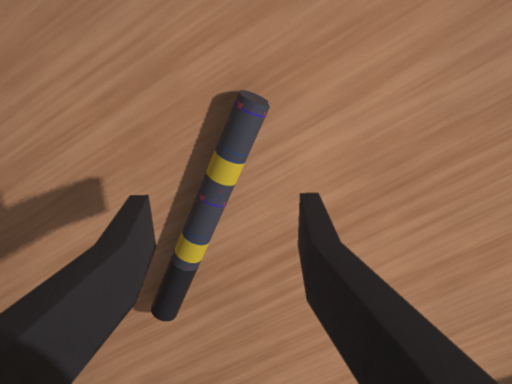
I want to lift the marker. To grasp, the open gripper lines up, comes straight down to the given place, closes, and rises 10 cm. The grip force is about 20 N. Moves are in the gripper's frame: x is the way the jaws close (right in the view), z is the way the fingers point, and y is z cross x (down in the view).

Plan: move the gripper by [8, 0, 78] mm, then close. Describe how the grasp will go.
It's held firmly, and lifts cleanly.

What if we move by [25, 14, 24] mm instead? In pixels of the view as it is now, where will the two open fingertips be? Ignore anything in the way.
[237, 218] and [358, 217]

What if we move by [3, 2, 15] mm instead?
[170, 203] and [302, 201]

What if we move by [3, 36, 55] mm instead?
[194, 226] and [292, 225]

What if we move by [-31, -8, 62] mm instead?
[109, 133] and [214, 132]
